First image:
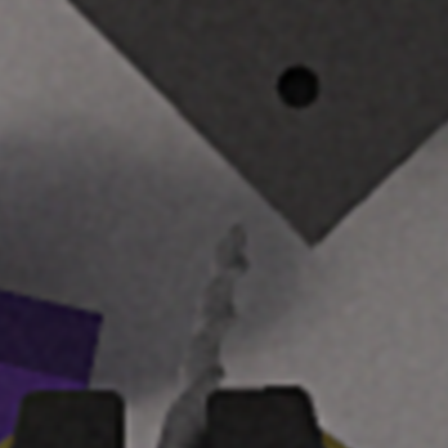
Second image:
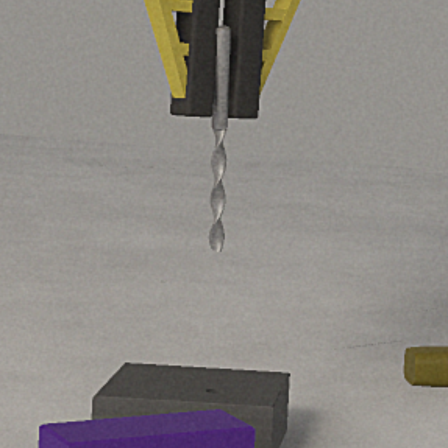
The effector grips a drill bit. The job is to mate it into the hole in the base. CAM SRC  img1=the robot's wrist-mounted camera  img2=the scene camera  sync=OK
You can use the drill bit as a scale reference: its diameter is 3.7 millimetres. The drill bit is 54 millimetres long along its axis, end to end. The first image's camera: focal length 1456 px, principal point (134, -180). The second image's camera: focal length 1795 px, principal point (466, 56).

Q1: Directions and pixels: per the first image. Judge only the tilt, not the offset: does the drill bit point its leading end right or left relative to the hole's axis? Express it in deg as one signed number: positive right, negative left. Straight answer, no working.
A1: 7
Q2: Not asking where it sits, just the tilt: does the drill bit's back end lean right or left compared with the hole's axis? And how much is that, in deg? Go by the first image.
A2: 7° left
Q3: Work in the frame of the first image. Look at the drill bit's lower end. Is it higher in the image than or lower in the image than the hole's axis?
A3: lower
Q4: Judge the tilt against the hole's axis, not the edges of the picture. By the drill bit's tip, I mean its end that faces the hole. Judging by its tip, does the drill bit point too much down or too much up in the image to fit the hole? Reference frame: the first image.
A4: up
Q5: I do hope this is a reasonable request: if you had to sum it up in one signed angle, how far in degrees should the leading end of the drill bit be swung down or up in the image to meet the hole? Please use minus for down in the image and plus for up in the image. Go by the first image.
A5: -7°
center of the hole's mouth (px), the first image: (298, 87)
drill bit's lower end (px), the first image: (236, 242)
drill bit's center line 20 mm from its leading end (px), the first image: (208, 352)
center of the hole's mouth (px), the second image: (216, 391)
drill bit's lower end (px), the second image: (216, 249)
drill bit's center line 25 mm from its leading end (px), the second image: (219, 147)
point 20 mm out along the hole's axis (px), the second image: (221, 309)
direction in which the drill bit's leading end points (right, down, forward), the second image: [-0.06, 0.97, 0.22]
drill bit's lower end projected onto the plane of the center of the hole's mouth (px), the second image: (207, 400)
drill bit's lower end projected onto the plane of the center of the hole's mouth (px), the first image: (232, 143)
